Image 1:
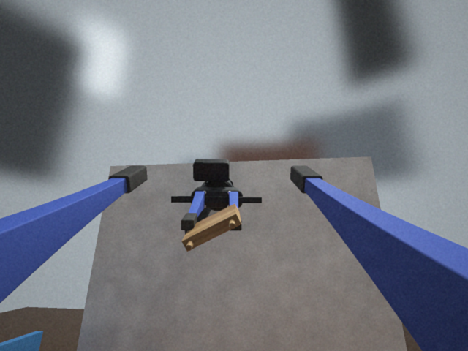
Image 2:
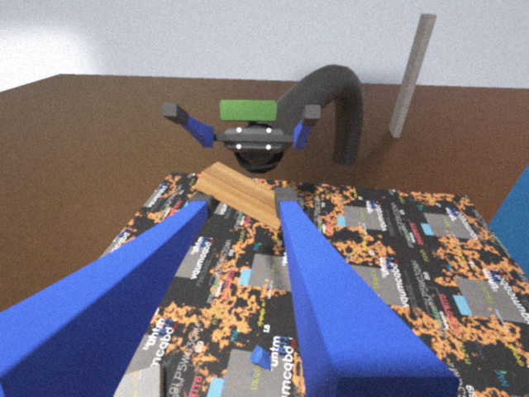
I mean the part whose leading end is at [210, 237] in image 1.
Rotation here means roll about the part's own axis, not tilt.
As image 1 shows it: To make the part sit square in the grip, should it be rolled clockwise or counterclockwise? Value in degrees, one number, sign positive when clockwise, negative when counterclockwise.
+28
